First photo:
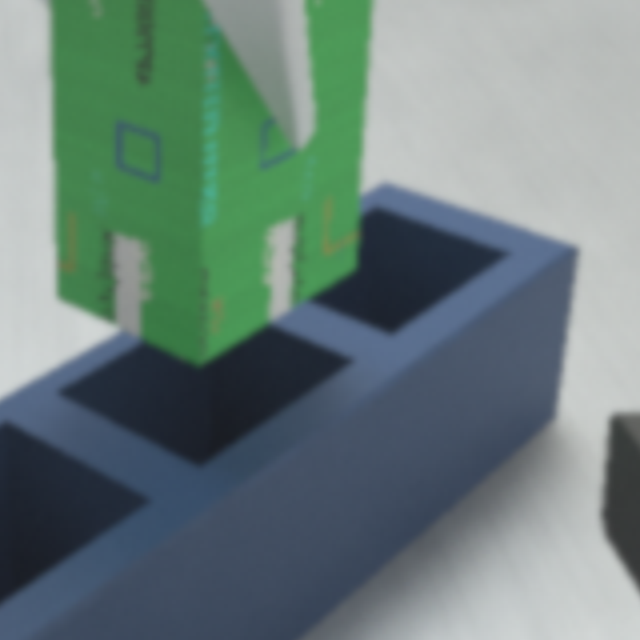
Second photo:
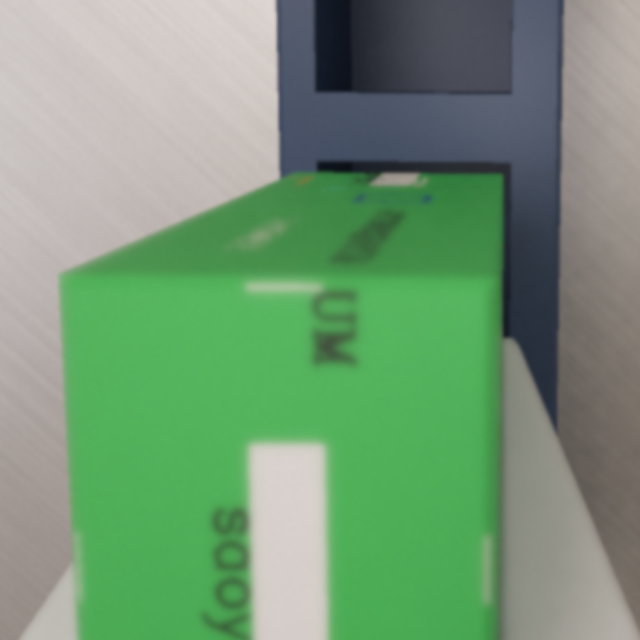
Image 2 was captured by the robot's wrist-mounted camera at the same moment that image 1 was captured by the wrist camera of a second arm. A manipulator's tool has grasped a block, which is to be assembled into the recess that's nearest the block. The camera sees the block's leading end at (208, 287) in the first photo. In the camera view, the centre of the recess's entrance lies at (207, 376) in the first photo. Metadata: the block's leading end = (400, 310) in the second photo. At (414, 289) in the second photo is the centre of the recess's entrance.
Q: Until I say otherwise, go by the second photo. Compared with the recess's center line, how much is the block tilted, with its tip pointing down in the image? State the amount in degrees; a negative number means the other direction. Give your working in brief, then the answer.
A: Tip at (400, 310)
50 mm back along its center line: (350, 416)
If it were straight, that would be at (350, 416)
The difference has a component of 0.4 px down in the image
At about 9.13 px/mm, that's 0.4 / 9.13 = 0.0 mm
Its tail end leans asin(0.0 / 50) = 0° that way
Final answer: 0
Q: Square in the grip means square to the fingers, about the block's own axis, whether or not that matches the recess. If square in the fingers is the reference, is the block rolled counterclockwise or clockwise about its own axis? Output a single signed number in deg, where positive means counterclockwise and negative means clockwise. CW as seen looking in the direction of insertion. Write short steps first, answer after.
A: Across its tip, its midline runs from (303, 309) to (496, 311)
Square in the fingers, that would run from (303, 309) to (496, 311)
So it's rolled about 0°
Final answer: 0
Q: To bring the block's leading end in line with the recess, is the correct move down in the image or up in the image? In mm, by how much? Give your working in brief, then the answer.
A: Tip at (400, 310), recess at (414, 289)
Gap along the axis ≈ 17.5 mm
Pushed straight in, it lands at (410, 287)
Its miss has a component of 1.6 px up in the image
Scale that way ≈ 5.72 px/mm
Offset = 1.6 / 5.72 = 0.3 mm
Final answer: Down, 0.3 mm
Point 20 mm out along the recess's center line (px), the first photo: (210, 276)
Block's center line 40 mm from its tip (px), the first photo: (213, 70)
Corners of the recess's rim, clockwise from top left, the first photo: (54, 392), (214, 299), (356, 360), (199, 468)
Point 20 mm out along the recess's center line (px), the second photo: (402, 316)
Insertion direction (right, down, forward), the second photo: [0.00, -0.13, 0.99]
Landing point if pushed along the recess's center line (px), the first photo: (206, 374)
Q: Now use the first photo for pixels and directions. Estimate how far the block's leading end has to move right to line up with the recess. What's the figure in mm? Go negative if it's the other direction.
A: 0.3
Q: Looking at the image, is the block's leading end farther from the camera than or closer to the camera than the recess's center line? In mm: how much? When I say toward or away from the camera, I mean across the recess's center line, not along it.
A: Farther, 0.6 mm
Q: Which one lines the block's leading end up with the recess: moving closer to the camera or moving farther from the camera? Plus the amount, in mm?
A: Closer, 0.6 mm
